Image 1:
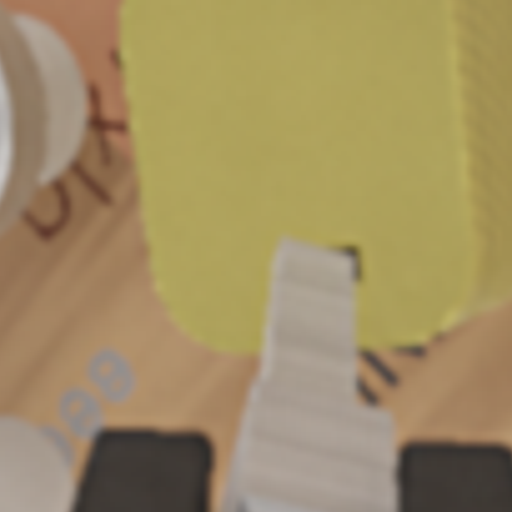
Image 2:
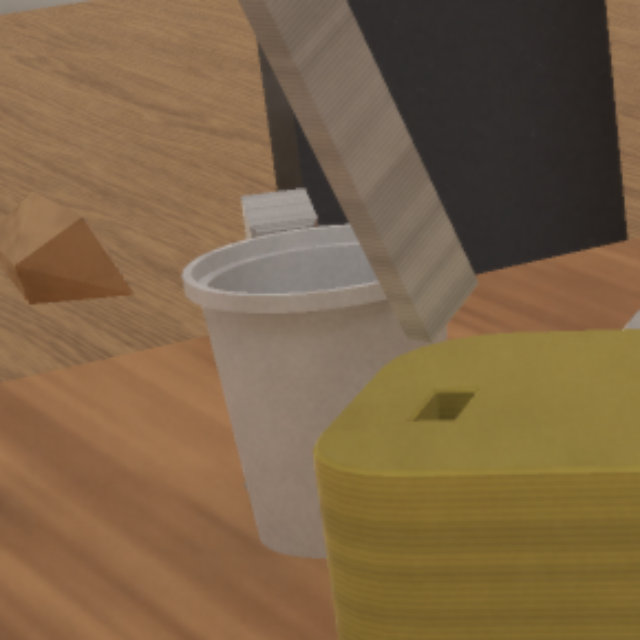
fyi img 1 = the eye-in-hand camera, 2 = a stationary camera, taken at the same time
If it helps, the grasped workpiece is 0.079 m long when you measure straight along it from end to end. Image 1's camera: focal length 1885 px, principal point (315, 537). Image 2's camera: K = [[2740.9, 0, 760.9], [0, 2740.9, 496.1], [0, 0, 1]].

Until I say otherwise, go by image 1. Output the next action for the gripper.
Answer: Swing the grasped workpiece's back end 15° toward the top of the picture and 22° to the far side, pivoting on its tip. Roll it 24° counterclockwise, as seen from its back end. Shift the grasped workpiece 1.1 mm toward the bottom of the picture and 4.1 mm to the far side. Then slide it straight in.
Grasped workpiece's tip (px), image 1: (313, 258)
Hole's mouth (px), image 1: (322, 266)
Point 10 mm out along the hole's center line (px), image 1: (280, 281)
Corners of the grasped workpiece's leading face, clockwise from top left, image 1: (281, 236), (352, 255), (345, 280), (274, 261)
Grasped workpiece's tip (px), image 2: (444, 313)
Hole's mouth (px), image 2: (444, 403)
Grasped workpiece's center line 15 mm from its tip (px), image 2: (378, 176)
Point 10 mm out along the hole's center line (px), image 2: (431, 293)
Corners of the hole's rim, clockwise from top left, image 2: (435, 389), (476, 388), (452, 419), (410, 420)
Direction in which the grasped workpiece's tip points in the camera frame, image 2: [0.28, 0.70, 0.66]
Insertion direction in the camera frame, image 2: [0.07, 0.94, 0.34]
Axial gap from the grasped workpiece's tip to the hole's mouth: 9.3 mm
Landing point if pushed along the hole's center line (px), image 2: (456, 416)
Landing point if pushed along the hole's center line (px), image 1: (351, 245)
